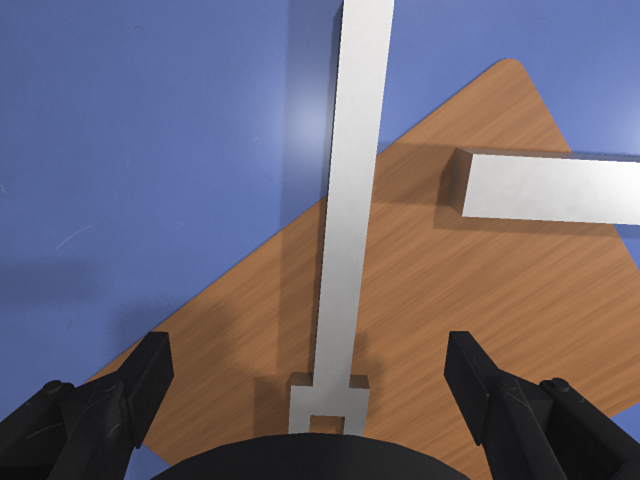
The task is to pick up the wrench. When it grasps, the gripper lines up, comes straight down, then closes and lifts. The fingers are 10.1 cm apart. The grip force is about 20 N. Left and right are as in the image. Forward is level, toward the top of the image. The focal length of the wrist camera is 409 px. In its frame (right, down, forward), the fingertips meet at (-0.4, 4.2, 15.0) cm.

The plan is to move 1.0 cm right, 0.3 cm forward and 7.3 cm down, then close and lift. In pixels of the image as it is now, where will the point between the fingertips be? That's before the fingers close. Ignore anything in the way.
(328, 266)

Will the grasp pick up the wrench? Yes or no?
Yes
